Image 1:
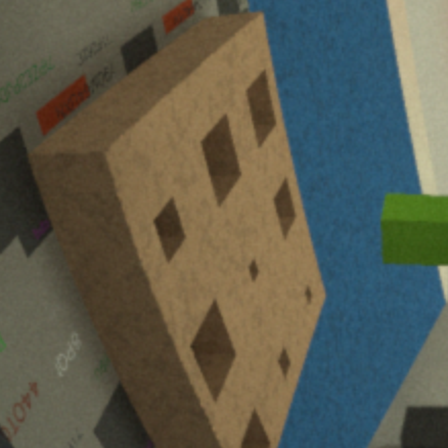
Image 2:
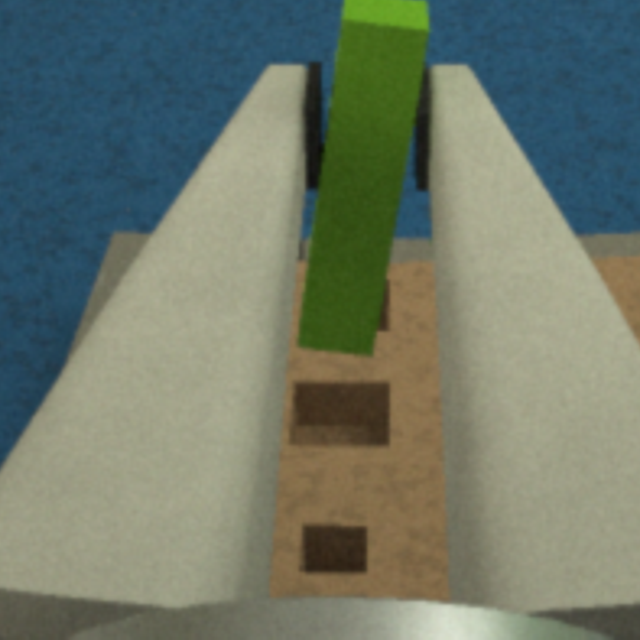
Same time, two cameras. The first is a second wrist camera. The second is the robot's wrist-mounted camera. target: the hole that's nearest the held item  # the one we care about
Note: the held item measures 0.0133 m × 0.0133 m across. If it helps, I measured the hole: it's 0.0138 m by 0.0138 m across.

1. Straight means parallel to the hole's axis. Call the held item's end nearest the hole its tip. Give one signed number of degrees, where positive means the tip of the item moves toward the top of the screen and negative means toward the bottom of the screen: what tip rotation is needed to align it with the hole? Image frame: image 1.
-6

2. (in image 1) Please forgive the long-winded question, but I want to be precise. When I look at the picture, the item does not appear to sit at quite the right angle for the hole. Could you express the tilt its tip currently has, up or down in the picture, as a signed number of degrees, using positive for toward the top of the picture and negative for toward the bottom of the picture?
+6°

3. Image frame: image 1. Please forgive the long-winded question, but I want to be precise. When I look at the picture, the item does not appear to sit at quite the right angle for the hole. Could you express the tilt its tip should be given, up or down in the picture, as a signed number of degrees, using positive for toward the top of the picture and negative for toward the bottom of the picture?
-6°

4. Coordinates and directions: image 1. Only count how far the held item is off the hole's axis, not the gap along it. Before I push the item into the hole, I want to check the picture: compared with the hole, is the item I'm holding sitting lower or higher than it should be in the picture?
lower

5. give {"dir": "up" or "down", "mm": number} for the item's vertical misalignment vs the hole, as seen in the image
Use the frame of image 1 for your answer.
{"dir": "down", "mm": 1.3}

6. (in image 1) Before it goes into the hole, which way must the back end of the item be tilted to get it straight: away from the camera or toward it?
The back end must be tilted 7° toward the camera.

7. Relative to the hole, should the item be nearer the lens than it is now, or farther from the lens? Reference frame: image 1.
Nearer

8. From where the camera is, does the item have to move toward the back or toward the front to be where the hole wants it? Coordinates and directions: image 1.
front

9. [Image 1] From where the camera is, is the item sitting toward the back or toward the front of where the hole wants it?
back
